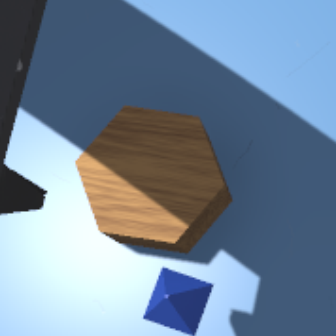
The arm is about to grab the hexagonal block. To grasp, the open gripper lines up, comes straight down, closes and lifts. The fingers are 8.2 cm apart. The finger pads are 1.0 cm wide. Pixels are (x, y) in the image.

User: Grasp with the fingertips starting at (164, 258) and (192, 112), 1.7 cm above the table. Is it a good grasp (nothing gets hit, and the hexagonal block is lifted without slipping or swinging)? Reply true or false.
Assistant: true
